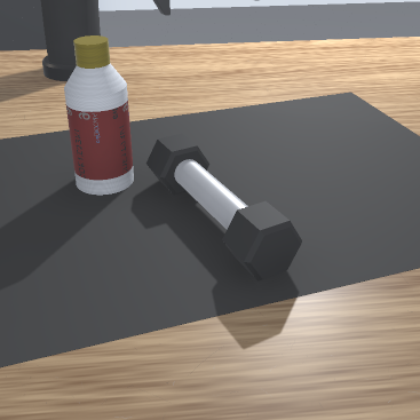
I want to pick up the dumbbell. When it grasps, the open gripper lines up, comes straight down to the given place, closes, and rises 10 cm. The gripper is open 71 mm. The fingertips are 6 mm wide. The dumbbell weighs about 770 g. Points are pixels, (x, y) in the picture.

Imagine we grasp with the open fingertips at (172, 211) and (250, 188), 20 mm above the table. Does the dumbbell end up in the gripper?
Yes.
